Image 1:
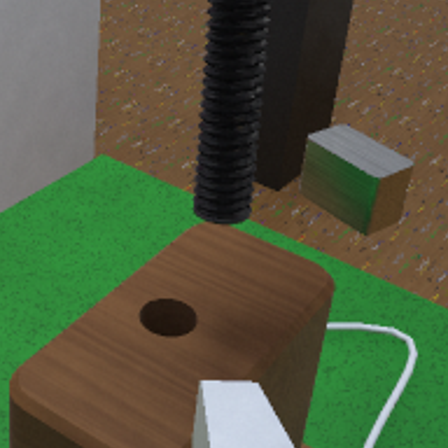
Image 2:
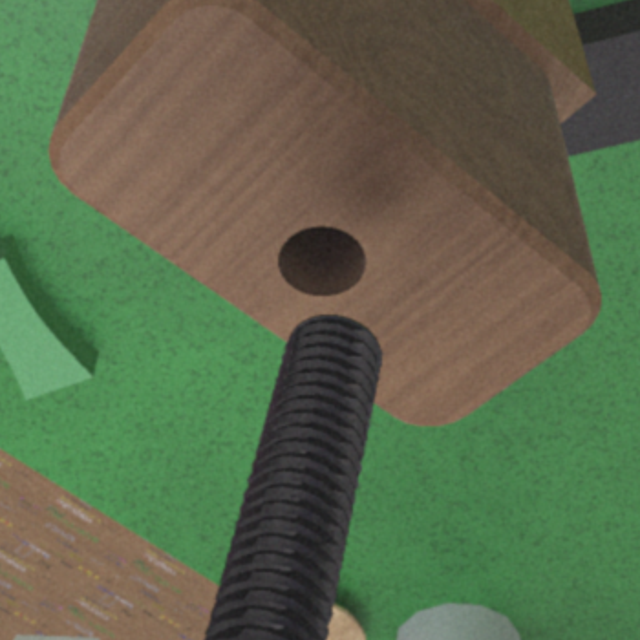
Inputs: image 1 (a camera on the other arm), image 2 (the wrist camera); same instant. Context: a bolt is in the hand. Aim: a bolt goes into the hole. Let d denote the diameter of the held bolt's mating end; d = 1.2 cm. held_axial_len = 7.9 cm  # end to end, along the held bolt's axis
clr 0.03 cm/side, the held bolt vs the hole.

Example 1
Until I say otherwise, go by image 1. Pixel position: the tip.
(221, 212)

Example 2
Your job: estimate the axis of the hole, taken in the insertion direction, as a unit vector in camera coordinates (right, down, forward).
[-0.05, 0.87, 0.49]

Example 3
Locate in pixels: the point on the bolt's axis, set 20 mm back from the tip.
(229, 118)

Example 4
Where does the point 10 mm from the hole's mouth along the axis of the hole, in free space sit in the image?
(172, 280)

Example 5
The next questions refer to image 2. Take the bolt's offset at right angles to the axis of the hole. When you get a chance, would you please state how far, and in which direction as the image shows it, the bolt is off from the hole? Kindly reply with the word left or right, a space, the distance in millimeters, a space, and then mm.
right 1.9 mm

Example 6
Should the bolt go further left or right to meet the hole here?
left

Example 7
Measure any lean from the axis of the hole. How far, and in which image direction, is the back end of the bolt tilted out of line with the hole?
8° to the left

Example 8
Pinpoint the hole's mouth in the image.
(321, 262)

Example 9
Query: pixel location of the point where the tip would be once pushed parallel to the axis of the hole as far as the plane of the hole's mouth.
(336, 214)

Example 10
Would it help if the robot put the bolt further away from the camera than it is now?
Yes

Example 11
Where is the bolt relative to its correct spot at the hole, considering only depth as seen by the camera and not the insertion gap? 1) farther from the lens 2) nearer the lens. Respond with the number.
2

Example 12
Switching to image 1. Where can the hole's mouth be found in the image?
(168, 317)

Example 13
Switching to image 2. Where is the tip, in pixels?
(334, 348)

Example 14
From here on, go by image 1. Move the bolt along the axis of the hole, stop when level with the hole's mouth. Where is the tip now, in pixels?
(207, 322)

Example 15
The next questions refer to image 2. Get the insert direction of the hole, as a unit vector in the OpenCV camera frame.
[0.06, -0.64, 0.77]

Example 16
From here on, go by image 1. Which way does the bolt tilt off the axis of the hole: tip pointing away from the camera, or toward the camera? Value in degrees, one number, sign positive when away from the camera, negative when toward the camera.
-8

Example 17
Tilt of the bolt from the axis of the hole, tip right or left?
right
